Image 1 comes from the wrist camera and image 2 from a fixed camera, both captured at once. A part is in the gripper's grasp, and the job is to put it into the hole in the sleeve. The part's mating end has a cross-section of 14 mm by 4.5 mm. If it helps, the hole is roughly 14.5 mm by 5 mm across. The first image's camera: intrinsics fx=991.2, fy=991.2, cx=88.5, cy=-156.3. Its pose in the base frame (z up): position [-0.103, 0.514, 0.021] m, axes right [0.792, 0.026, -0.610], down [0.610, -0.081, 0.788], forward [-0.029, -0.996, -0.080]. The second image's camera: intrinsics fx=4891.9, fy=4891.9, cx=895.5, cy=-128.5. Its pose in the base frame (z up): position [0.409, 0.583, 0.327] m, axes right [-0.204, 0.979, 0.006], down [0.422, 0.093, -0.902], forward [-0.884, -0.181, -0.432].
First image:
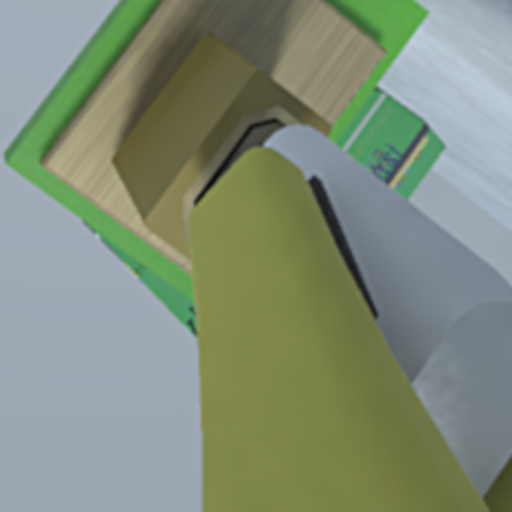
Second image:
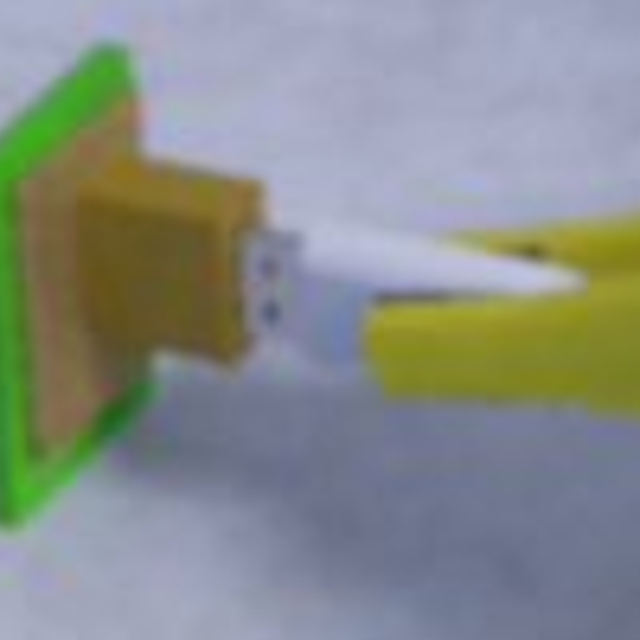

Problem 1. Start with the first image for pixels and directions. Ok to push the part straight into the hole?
Yes. It's lined up and straight, so slide it straight in.
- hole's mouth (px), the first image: (239, 175)
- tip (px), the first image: (241, 176)
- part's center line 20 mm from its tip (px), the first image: (313, 256)
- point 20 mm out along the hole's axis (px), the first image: (309, 255)
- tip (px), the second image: (247, 275)
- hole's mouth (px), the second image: (247, 273)
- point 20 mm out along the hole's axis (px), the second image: (397, 305)
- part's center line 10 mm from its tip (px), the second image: (322, 291)
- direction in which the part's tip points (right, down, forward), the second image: [-0.93, -0.17, 0.32]
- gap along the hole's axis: 0.0 cm
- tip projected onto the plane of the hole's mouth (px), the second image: (246, 274)
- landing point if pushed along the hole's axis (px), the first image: (241, 176)
